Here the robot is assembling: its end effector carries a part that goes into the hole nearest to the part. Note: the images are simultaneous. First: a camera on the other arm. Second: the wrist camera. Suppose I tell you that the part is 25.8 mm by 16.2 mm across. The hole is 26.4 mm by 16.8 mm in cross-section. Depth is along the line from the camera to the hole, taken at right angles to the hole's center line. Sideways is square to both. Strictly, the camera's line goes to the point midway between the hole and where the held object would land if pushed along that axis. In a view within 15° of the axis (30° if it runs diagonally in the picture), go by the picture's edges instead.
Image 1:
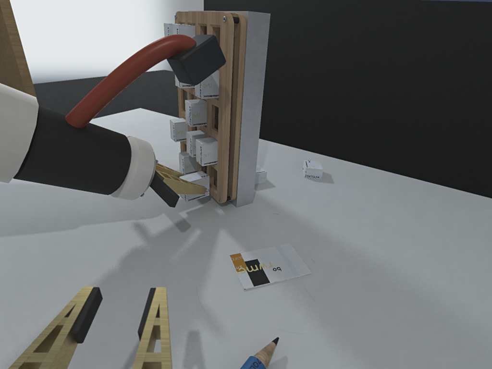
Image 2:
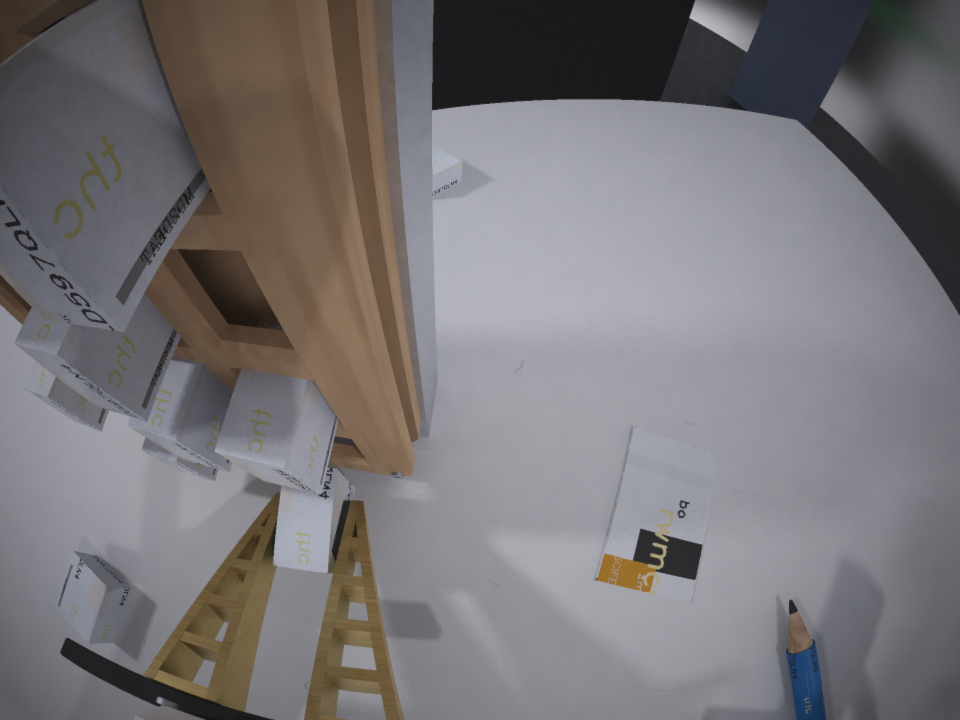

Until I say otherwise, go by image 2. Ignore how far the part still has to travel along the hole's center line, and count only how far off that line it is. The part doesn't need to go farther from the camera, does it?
No, it doesn't.

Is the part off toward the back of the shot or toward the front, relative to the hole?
Toward the back

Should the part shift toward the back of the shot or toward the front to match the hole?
Toward the front

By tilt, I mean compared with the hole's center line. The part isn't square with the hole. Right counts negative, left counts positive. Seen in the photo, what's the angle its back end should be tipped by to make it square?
5.4°

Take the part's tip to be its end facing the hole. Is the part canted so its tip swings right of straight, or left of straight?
Left

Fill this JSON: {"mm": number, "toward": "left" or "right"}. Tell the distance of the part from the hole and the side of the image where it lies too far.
{"mm": 0.7, "toward": "left"}

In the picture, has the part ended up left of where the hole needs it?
Yes
